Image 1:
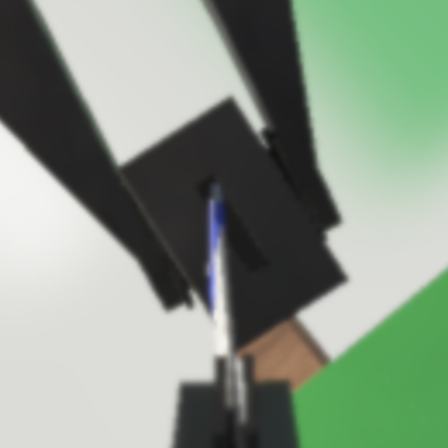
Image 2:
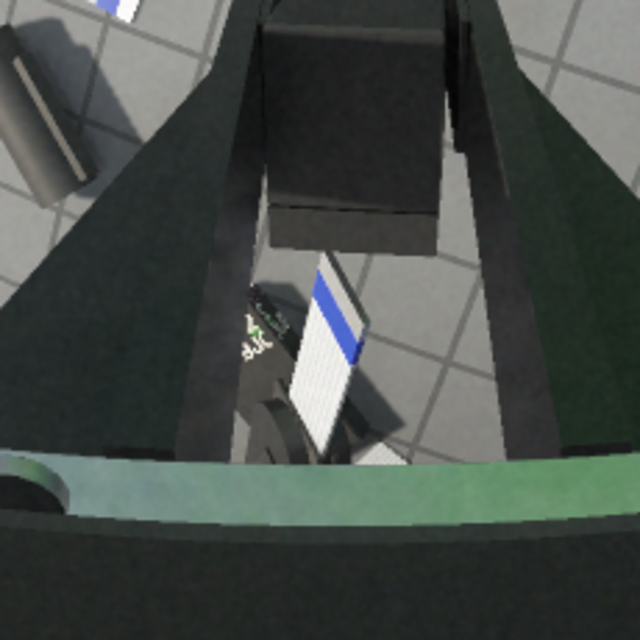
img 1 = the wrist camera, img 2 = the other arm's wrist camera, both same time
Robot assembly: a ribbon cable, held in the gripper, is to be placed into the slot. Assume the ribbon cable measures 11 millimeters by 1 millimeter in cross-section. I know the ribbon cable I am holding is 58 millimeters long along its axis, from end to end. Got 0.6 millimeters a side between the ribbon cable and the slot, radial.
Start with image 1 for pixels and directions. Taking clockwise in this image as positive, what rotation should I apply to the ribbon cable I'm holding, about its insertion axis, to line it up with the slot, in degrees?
-34°
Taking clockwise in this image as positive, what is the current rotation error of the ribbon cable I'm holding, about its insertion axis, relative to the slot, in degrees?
+34°
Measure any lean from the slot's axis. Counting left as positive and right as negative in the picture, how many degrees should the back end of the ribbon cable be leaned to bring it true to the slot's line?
3°
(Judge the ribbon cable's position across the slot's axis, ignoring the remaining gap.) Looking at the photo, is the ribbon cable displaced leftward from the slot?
Yes
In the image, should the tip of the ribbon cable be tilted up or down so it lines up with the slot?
down
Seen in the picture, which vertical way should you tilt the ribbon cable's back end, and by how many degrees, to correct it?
Up, 26°
